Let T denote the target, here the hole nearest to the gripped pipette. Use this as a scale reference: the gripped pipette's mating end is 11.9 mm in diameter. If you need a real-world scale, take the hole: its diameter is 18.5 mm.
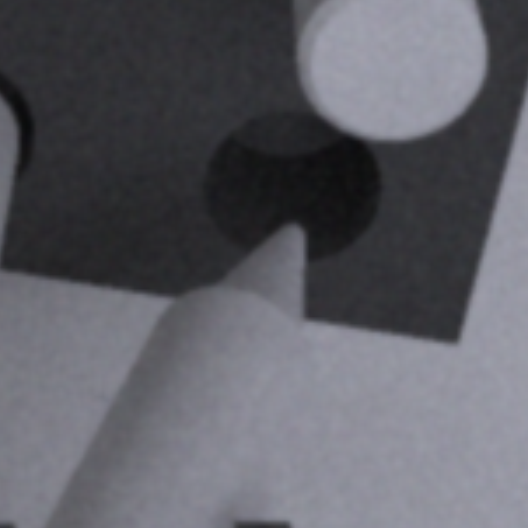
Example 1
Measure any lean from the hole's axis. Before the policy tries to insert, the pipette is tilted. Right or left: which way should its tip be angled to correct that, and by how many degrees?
Left, 15 degrees
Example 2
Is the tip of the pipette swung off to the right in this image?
Yes.
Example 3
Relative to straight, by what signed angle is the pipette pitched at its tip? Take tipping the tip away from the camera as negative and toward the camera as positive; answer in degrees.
-4°
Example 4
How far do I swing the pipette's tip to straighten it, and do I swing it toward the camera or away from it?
4°, toward the camera
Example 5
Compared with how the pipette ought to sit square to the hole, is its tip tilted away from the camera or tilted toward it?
Away from the camera
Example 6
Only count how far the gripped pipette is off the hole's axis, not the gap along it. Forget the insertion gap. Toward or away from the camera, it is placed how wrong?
Too much toward the camera
